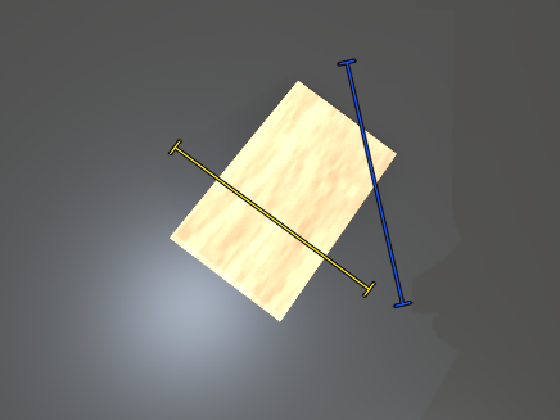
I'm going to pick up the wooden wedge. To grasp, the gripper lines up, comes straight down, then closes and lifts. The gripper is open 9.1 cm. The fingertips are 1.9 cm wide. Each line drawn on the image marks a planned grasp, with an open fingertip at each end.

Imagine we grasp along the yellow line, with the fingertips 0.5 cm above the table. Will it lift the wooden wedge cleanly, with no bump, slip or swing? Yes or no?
Yes
